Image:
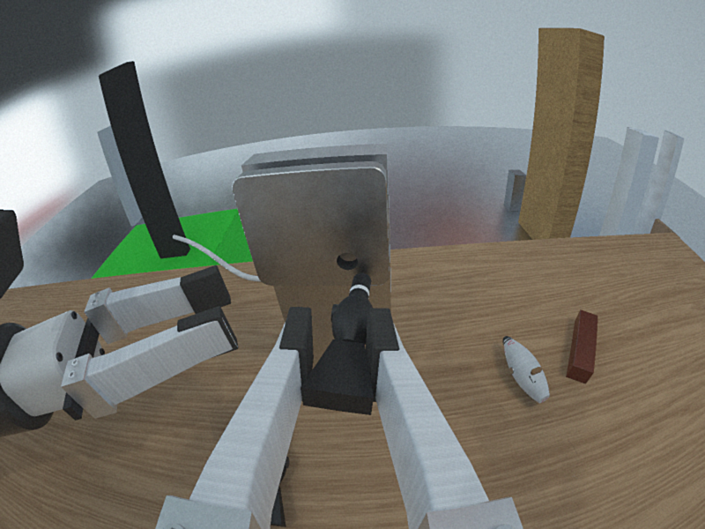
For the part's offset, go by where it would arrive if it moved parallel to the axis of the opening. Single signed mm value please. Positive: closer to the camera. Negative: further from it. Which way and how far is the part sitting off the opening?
-7.0
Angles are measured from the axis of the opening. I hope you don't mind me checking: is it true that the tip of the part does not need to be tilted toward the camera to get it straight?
No
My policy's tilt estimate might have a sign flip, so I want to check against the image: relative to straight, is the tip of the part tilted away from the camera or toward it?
The tip is tilted away from the camera.
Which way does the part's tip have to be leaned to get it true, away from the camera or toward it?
Toward
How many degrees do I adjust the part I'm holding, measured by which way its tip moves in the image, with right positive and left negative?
-3°
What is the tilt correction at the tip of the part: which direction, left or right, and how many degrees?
Left, 3°
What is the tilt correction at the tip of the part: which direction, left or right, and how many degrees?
Left, 3°
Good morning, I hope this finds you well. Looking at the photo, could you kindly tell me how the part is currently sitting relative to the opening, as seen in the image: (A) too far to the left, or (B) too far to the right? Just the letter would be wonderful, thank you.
B
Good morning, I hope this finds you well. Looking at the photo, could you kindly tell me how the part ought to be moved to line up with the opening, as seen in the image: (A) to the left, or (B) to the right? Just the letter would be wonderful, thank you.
A
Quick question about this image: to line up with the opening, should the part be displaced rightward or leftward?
It should be displaced leftward.
